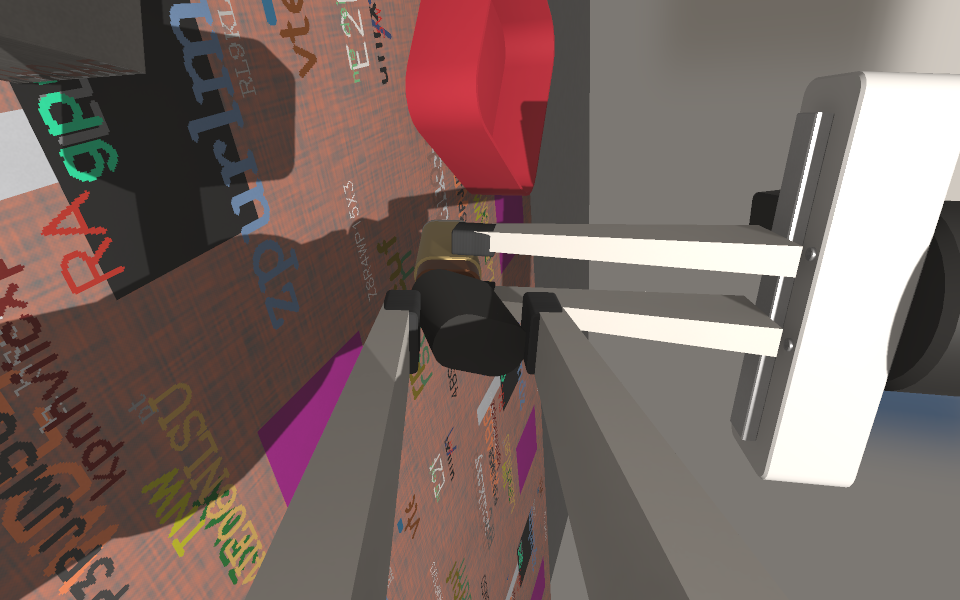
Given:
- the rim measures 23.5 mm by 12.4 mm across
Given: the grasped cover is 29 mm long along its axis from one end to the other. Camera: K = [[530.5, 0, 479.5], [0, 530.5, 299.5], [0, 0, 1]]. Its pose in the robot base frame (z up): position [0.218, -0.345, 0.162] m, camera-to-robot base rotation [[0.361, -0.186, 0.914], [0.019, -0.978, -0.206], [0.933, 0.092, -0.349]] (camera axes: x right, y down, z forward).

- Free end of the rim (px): (448, 286)
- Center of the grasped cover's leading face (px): (452, 298)
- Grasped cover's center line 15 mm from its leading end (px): (467, 321)
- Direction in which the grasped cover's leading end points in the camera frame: [-0.32, -0.46, 0.83]
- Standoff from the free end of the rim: 22 mm
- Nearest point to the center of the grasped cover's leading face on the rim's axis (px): (448, 306)
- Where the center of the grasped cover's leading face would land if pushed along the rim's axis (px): (452, 278)
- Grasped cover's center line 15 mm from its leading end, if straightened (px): (453, 315)

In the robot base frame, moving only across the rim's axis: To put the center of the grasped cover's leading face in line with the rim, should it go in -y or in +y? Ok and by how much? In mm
3 mm -y

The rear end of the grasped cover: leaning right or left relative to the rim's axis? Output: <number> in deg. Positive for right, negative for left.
15

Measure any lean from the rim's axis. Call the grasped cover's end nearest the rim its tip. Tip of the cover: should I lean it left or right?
Right.

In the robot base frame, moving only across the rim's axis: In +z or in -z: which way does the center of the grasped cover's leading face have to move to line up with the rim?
-z

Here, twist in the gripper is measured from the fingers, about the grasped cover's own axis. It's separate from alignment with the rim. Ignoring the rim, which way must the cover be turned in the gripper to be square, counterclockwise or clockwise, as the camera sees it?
It must be turned counterclockwise in the gripper.

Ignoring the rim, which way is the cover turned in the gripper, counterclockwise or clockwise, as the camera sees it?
It's turned clockwise in the gripper.

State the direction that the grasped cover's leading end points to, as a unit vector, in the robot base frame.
[0.73, 0.27, -0.63]

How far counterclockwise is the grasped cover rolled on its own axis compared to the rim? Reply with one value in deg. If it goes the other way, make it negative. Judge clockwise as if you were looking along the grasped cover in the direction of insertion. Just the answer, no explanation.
-21

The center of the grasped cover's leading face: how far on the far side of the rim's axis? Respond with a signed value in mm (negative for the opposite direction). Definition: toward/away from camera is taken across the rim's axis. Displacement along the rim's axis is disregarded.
-3

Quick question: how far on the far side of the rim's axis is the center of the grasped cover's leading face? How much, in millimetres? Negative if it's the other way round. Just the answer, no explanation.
-3

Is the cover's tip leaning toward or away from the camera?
It's leaning toward the camera.

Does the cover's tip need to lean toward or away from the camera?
It needs to lean away from the camera.

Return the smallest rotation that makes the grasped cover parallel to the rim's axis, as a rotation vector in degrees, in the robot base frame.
[-2, -15, -9]
